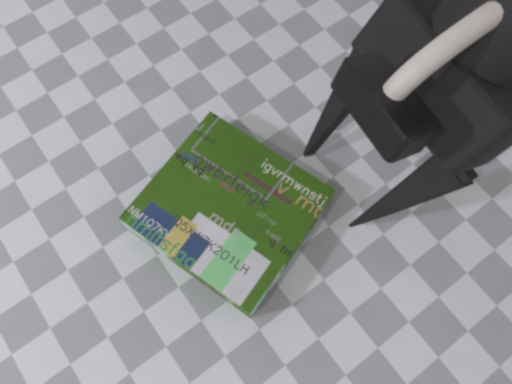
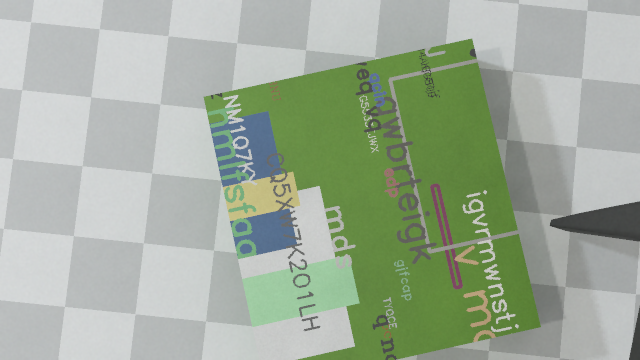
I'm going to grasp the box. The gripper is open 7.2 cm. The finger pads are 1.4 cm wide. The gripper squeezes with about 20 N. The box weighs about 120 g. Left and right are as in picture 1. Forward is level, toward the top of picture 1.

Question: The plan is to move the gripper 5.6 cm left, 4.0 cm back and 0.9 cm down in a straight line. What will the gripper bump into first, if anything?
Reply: The box
